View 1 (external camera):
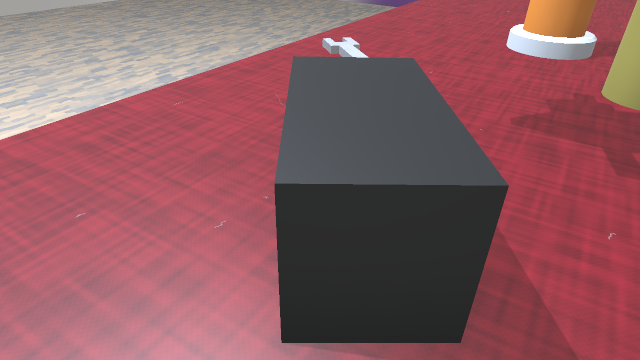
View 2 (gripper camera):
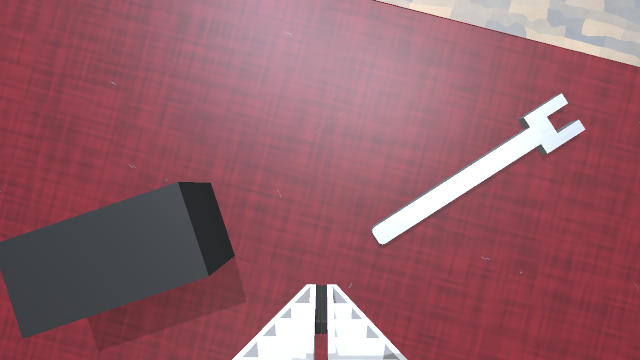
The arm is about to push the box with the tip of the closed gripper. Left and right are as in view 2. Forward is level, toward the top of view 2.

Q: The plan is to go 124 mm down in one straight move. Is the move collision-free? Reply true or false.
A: true
